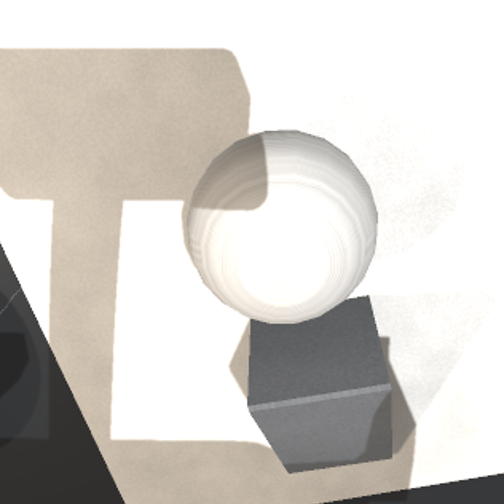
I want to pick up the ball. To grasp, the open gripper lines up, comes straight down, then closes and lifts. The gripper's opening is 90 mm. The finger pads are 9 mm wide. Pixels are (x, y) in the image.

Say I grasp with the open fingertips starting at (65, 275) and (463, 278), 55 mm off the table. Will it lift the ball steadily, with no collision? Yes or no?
No
